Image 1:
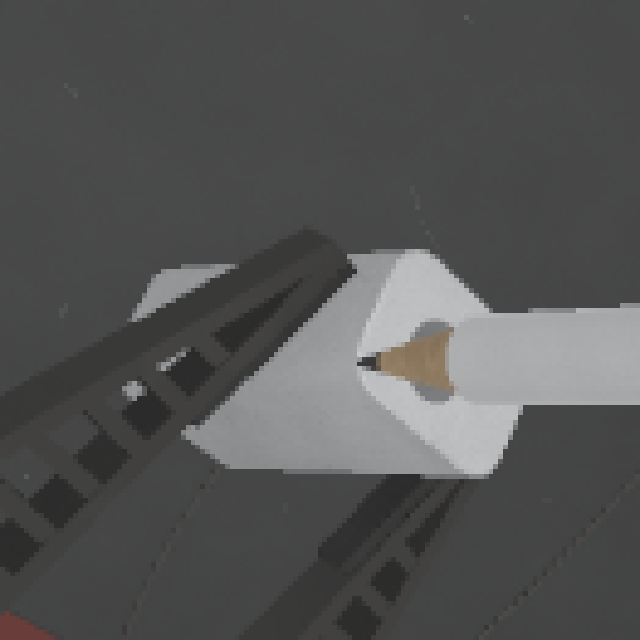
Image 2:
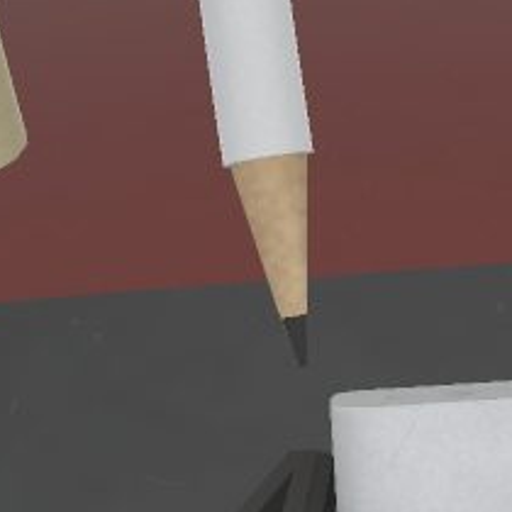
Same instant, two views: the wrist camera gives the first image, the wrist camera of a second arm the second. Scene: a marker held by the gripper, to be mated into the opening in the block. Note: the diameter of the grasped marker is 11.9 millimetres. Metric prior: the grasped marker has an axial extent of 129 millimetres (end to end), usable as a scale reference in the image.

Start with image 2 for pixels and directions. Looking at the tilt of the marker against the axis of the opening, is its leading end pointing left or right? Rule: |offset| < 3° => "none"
Right

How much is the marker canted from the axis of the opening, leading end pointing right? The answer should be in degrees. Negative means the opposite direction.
6

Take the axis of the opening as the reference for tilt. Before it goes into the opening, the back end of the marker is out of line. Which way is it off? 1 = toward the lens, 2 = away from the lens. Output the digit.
1

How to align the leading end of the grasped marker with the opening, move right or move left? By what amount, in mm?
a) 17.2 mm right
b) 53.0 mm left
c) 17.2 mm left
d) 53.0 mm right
a

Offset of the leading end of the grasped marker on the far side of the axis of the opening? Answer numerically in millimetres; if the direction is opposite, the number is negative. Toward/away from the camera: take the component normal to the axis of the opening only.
-12.6
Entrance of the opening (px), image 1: [436, 361]
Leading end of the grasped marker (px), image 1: [359, 362]
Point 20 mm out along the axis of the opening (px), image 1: [534, 359]
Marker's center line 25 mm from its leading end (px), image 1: [470, 360]
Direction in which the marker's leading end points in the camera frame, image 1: [-0.73, -0.04, 0.69]
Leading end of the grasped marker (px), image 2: [302, 366]
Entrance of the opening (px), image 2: [429, 395]
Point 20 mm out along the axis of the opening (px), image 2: [422, 256]
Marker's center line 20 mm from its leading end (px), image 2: [277, 216]
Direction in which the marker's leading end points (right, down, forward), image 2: [0.15, 0.98, 0.10]
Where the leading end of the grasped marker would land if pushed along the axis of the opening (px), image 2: [305, 412]
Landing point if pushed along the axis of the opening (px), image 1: [330, 363]
